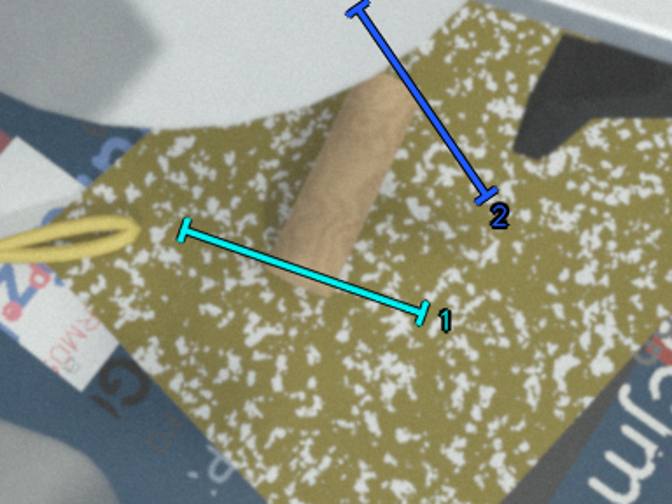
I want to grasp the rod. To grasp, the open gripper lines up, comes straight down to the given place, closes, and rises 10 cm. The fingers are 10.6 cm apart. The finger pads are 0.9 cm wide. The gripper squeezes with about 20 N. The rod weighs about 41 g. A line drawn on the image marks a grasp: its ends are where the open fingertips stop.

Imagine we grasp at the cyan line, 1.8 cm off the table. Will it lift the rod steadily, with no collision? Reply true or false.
true
